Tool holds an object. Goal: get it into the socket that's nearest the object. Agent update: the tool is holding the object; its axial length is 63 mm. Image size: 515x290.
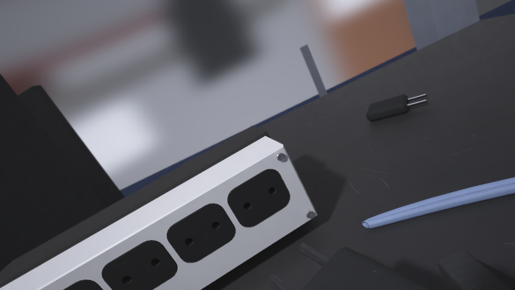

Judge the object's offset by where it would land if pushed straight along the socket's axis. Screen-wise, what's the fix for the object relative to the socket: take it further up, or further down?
Take it further up on the screen.
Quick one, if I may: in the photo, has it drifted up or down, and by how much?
Down, 5.1 mm
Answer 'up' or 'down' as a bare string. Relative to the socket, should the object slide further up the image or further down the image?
up
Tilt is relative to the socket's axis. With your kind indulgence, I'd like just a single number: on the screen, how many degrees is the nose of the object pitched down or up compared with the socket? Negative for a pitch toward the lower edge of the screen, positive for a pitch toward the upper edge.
-7°
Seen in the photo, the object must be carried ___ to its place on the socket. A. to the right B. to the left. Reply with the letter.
A
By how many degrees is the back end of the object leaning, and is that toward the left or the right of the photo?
14°, toward the right.
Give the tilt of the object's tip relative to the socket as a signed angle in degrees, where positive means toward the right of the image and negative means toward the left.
-14°
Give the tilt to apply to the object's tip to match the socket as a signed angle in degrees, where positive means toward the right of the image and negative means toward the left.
+14°
